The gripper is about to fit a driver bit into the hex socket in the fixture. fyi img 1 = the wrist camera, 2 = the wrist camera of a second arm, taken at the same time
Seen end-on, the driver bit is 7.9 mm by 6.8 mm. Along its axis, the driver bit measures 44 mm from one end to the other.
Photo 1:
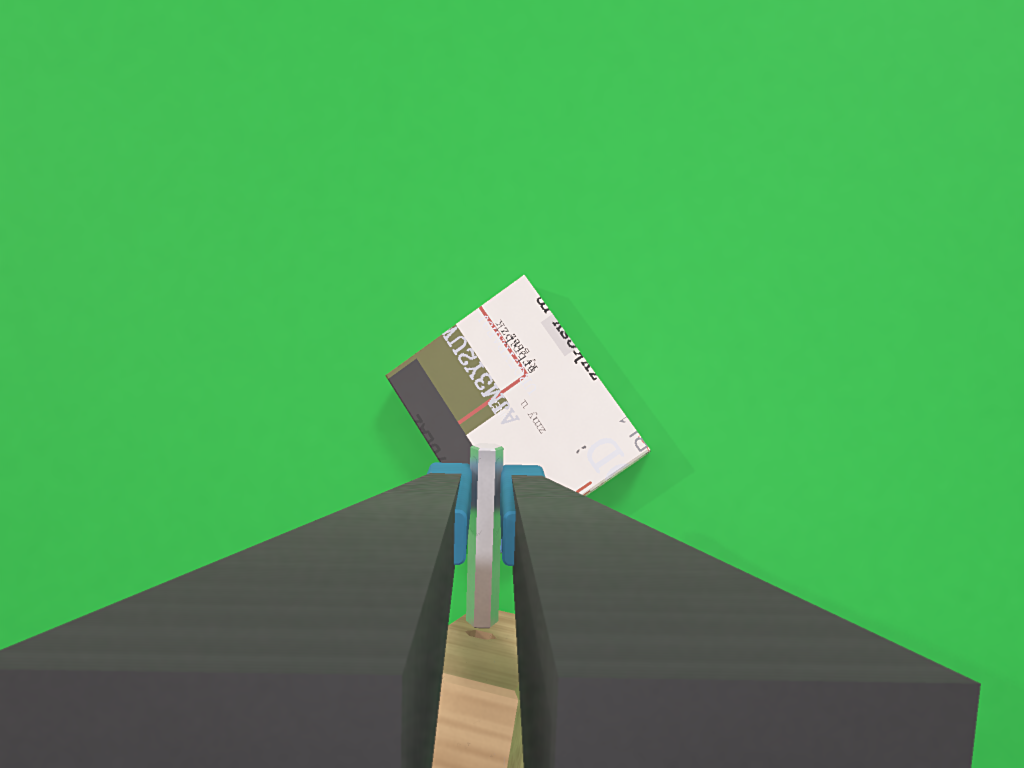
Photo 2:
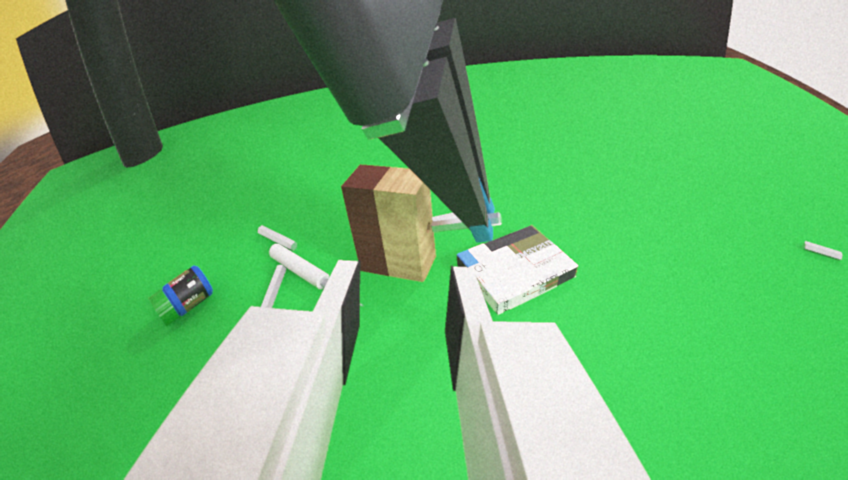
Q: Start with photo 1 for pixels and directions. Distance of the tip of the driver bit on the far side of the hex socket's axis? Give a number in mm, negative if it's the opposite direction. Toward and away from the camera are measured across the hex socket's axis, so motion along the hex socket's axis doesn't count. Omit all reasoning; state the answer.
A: -1
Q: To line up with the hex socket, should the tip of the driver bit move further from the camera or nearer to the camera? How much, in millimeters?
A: further, 1 mm
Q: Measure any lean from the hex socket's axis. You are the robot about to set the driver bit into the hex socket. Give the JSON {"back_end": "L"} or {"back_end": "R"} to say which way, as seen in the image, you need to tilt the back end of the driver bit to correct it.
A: {"back_end": "R"}
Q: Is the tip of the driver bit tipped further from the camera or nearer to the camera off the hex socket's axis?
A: further
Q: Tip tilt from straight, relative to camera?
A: 13° away from the camera.
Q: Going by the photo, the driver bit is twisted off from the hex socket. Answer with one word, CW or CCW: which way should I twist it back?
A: CW
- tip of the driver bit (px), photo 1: [482, 622]
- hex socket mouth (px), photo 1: [480, 634]
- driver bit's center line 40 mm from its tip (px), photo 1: [486, 461]
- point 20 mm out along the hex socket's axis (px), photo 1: [494, 552]
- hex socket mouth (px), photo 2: [428, 227]
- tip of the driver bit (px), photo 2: [433, 227]
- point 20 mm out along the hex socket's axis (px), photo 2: [459, 231]
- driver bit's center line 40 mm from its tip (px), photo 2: [494, 219]
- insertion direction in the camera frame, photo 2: [-0.95, -0.14, 0.29]
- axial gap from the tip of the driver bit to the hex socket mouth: 3 mm
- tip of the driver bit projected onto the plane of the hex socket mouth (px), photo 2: [428, 226]
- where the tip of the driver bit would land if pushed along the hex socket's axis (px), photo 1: [479, 635]
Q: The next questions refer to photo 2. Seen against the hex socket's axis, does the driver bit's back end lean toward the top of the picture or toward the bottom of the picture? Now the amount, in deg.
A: up, 14°
